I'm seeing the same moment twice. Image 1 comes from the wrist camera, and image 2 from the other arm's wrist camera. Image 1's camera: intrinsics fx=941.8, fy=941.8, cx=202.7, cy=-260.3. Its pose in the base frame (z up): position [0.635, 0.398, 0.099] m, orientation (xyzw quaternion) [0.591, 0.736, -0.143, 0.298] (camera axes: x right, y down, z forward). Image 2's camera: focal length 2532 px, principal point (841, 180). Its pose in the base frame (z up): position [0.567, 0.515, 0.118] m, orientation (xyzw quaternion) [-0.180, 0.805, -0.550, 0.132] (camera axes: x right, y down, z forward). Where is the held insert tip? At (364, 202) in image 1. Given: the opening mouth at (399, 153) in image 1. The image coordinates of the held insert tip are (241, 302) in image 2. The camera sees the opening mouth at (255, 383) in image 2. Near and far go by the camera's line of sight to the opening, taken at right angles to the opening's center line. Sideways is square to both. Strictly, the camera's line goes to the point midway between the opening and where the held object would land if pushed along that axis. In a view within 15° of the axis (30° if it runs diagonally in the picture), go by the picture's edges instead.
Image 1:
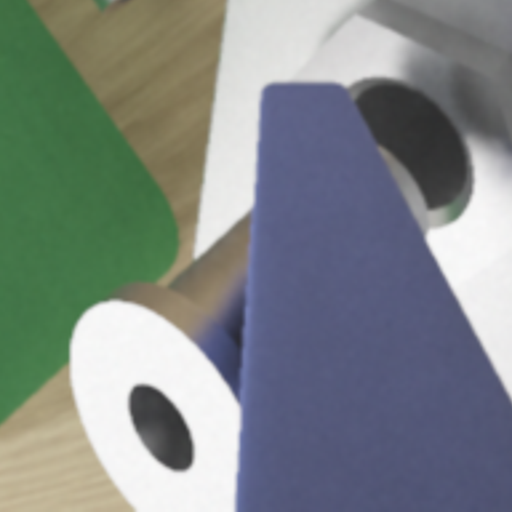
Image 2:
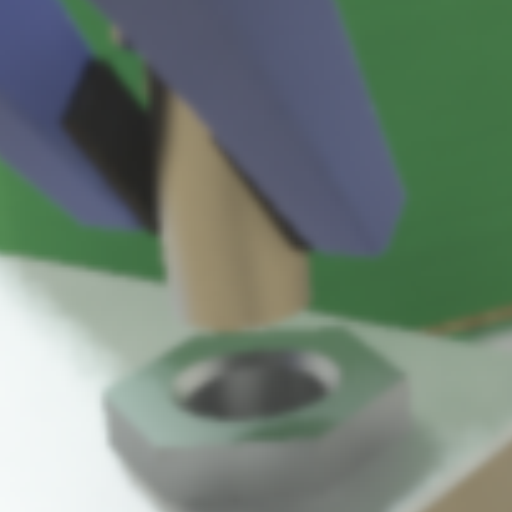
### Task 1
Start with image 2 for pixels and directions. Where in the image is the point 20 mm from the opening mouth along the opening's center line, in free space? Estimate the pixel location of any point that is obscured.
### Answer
(228, 142)
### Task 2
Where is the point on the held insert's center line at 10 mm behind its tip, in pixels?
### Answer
(228, 180)
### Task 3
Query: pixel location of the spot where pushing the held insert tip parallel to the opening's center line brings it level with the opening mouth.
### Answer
(251, 387)
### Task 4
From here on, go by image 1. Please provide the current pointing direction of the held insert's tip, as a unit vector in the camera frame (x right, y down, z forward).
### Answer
[0.61, -0.14, 0.78]
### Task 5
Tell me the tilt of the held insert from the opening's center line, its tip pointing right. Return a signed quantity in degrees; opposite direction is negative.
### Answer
0
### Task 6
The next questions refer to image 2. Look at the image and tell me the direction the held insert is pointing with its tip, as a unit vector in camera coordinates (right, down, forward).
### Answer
[0.01, 0.93, 0.36]
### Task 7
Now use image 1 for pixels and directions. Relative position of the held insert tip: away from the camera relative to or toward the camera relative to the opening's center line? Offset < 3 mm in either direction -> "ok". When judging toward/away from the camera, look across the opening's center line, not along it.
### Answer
ok
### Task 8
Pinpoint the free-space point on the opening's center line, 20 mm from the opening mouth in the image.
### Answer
(262, 301)
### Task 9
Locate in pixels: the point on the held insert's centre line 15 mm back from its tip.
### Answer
(251, 326)
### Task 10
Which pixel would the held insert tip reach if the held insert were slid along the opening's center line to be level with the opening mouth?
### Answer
(406, 155)
